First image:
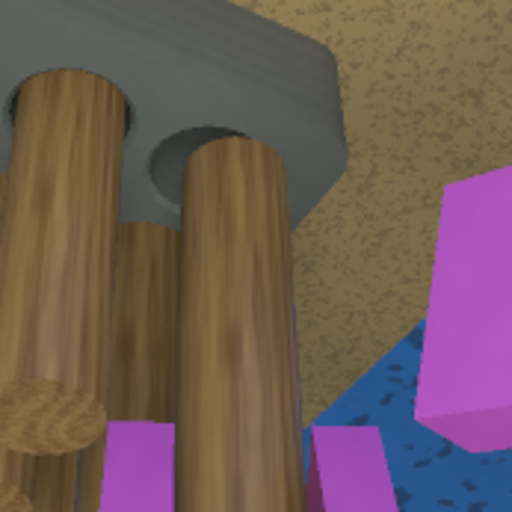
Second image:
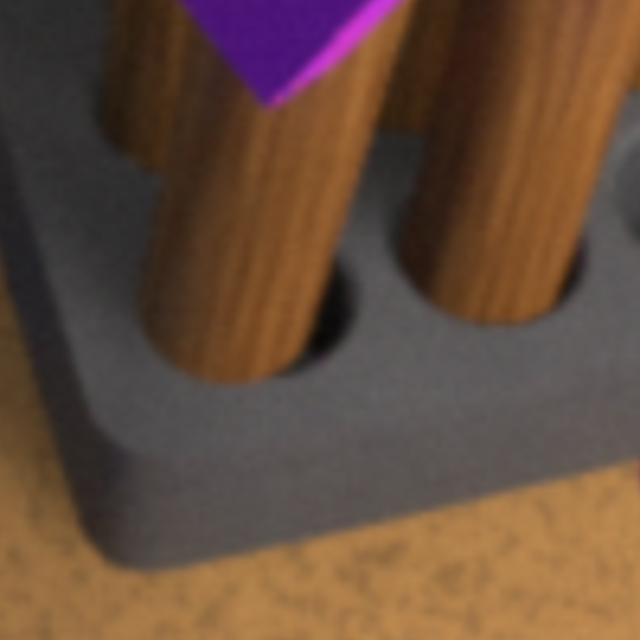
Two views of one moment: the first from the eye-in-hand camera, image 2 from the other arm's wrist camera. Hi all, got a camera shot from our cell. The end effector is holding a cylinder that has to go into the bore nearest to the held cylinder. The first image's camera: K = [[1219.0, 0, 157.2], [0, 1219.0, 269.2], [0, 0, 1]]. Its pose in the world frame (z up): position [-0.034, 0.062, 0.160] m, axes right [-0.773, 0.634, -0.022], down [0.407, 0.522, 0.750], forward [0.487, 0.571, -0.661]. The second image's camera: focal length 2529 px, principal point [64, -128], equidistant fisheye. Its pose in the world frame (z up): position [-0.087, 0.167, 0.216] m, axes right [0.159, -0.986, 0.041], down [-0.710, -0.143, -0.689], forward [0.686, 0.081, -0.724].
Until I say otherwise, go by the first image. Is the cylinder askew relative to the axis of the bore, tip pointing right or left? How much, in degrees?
0°
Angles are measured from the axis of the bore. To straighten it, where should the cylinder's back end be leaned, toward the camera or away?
It should be leaned away from the camera.
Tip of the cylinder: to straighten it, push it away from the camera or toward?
Toward
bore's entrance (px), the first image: [208, 174]
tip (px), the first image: [234, 177]
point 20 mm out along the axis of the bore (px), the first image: [209, 276]
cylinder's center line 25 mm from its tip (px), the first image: [236, 300]
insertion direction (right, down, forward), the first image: [0.02, -0.75, 0.66]
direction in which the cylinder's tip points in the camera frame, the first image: [0.03, -0.71, 0.70]
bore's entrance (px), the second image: [254, 288]
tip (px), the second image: [223, 308]
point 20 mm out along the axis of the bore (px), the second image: [278, 153]
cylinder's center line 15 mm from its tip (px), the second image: [248, 214]
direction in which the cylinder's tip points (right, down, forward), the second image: [-0.08, 0.66, 0.74]
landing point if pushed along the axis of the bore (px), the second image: [223, 312]
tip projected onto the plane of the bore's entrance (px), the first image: [234, 174]
